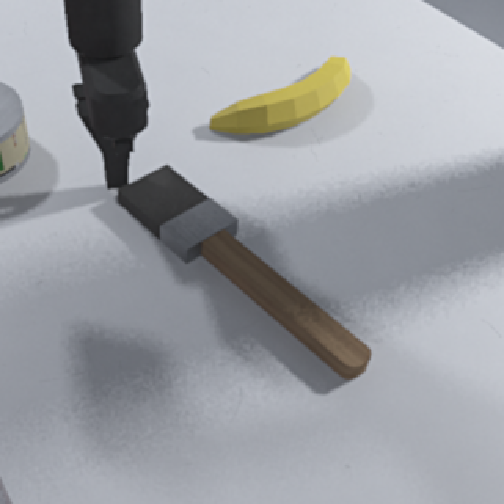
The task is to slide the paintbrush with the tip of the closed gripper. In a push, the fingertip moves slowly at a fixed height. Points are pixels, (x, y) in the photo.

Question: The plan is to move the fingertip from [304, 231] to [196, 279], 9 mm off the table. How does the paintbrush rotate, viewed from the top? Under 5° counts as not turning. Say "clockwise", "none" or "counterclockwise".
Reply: clockwise
